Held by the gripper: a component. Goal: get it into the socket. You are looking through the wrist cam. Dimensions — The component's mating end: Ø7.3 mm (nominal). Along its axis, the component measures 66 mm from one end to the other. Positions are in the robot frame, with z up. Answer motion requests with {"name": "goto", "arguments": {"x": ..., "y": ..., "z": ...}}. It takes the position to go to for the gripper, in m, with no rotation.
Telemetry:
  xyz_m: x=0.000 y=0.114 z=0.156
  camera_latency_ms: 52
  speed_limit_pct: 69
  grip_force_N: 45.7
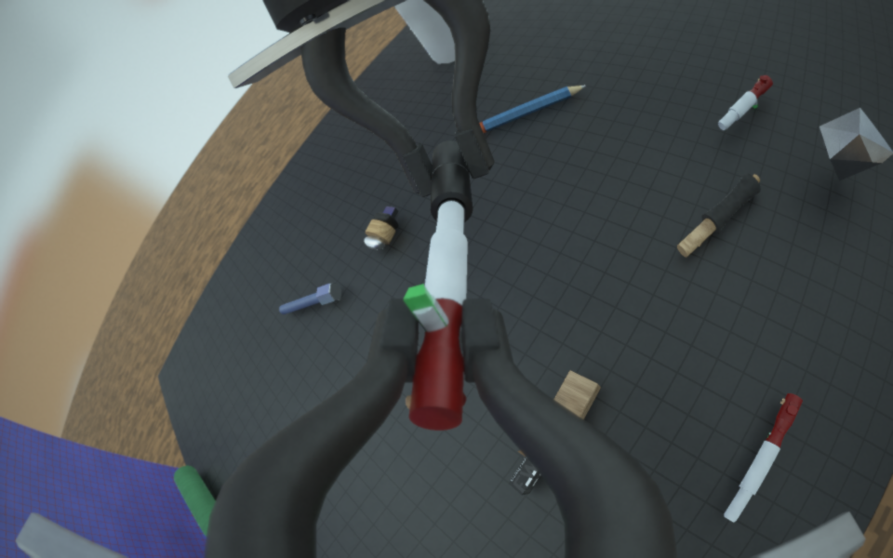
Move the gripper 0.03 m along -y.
{"name": "goto", "arguments": {"x": 0.000, "y": 0.084, "z": 0.156}}
